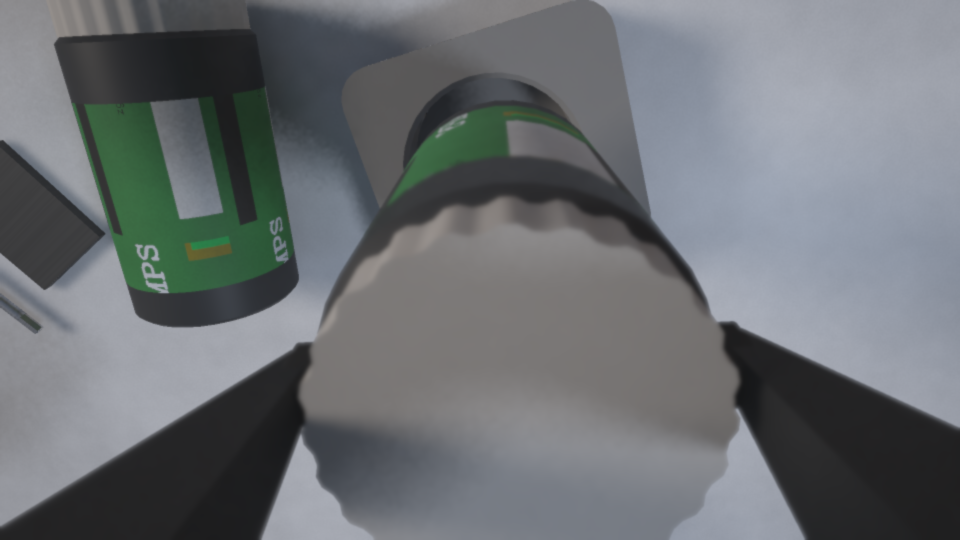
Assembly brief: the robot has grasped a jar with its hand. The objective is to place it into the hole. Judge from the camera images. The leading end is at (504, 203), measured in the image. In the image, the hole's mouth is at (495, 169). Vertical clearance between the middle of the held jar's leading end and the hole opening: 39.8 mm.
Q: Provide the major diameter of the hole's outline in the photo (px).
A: 174 px
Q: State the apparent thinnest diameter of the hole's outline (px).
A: 171 px
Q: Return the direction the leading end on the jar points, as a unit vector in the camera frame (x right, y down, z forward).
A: [0.02, -0.38, 0.92]
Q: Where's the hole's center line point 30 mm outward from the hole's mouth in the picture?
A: (495, 190)
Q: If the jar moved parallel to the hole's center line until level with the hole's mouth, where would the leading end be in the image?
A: (503, 173)
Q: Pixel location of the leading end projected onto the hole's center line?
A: (495, 198)
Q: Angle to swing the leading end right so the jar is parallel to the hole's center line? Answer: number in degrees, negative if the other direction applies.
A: 0
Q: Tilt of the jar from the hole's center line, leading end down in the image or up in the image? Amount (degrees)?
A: 0°
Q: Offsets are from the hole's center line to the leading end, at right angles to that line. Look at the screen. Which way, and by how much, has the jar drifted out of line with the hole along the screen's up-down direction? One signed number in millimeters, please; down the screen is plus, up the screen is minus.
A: +1.7 mm
